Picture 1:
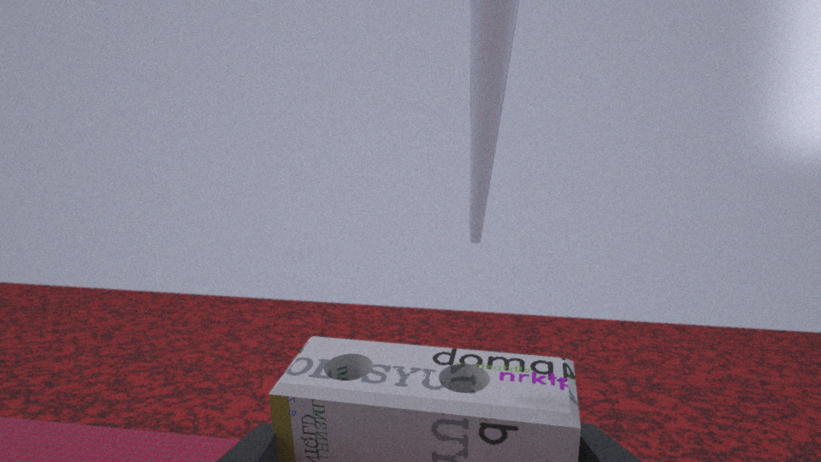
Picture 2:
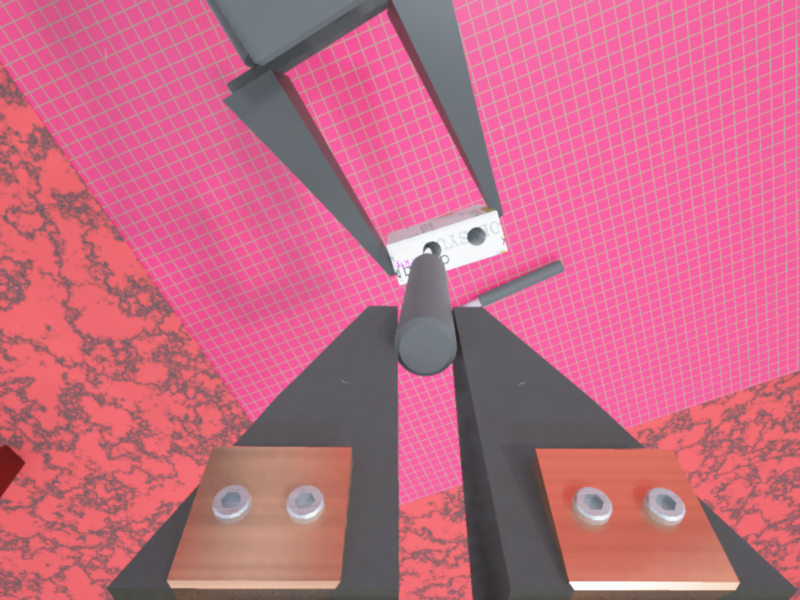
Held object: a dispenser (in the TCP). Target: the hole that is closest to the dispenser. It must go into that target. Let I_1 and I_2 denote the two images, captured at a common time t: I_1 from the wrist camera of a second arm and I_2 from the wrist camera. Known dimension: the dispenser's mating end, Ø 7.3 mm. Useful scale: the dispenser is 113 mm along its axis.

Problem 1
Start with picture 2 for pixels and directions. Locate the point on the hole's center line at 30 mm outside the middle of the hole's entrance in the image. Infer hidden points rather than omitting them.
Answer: (437, 262)
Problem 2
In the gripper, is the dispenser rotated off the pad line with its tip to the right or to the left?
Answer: right
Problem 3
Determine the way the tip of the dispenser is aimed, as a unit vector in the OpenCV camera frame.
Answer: [0.06, -0.24, 0.97]
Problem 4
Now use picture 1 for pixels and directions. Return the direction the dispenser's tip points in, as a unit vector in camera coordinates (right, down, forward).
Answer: [-0.04, 0.93, 0.35]
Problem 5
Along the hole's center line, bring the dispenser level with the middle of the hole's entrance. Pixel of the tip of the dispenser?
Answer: (472, 396)
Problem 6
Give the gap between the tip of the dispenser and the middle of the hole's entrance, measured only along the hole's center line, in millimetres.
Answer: 25.4 mm
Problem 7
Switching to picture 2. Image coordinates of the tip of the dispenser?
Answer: (428, 250)
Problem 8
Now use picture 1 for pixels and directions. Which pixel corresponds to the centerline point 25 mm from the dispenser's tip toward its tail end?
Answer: (490, 53)
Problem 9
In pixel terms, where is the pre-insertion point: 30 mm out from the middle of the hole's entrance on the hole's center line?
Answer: (465, 199)
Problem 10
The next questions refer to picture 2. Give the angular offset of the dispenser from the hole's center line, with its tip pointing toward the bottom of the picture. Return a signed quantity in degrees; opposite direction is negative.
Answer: -0.1
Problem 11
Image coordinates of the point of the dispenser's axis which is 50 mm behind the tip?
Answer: (427, 276)
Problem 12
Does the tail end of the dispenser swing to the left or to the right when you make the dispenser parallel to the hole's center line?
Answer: right
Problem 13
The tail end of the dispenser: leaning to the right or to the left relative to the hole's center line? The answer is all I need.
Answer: left
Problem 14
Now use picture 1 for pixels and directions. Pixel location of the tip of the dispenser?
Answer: (475, 241)
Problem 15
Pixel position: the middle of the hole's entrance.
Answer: (464, 377)
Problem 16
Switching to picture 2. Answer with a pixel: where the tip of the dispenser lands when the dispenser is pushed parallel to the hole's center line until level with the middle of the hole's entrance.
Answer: (424, 241)
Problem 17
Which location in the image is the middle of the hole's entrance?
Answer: (432, 250)
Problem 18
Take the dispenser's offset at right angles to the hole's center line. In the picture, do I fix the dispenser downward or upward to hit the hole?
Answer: Fix it downward in the picture.
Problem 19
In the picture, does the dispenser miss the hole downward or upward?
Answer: It misses upward in the picture.
